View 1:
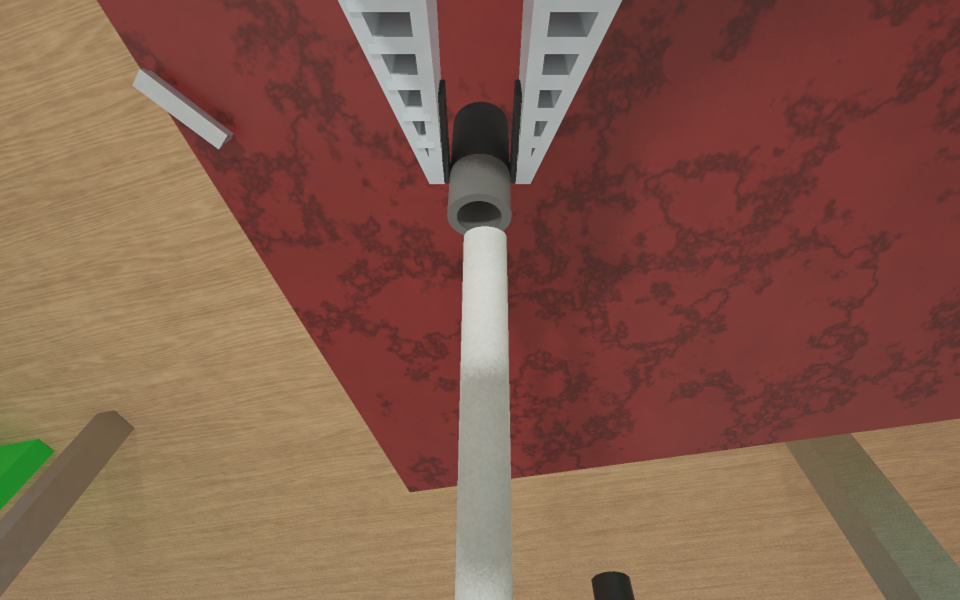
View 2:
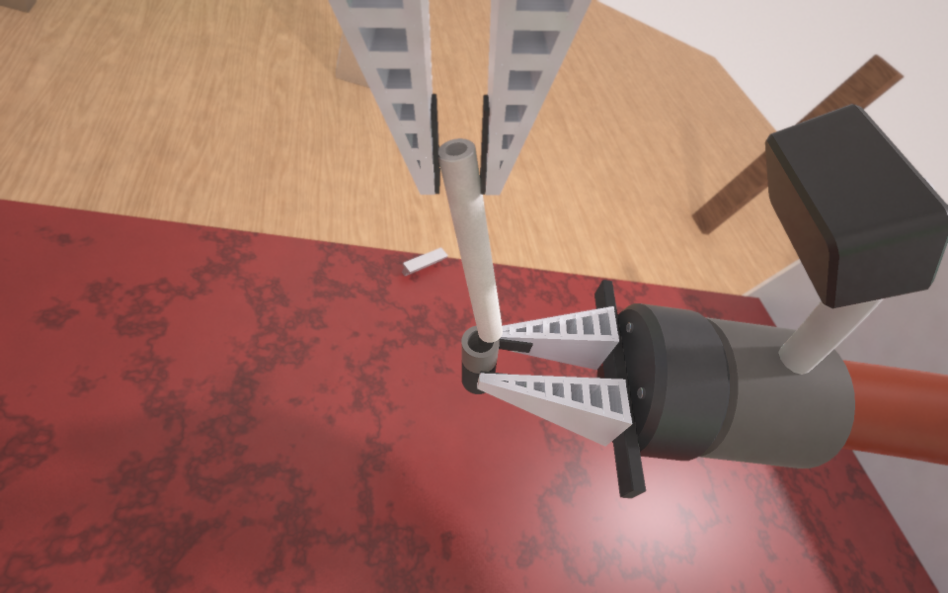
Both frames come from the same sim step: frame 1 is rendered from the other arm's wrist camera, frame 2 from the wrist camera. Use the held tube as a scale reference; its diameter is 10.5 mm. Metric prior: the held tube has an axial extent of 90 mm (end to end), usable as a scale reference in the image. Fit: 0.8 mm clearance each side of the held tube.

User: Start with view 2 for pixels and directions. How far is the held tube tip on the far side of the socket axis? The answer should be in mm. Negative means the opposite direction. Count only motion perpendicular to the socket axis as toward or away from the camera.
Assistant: -1.5

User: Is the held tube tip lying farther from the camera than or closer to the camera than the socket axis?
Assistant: Closer

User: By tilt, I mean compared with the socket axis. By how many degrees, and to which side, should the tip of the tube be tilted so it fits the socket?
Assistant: 9.0° to the left

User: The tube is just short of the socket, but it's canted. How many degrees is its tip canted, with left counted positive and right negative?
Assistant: -9.0°

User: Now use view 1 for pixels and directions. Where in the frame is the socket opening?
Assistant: [479, 217]

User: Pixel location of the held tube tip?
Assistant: [485, 238]

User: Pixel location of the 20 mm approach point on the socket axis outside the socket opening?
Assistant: [478, 278]

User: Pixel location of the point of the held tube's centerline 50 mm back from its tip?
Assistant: [484, 451]

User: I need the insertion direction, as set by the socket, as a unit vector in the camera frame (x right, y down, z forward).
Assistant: [0.01, -0.85, 0.53]

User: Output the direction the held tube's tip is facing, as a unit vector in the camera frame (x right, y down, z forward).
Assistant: [0.01, -0.92, 0.39]

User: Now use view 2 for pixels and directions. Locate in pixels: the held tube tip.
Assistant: [490, 332]

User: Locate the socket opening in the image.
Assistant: [480, 341]

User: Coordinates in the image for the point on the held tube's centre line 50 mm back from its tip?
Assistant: [475, 252]

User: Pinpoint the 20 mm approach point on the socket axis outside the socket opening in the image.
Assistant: [482, 315]

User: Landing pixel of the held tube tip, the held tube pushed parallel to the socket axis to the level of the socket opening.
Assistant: [489, 344]

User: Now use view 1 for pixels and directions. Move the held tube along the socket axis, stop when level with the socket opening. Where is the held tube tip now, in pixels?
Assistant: [485, 206]
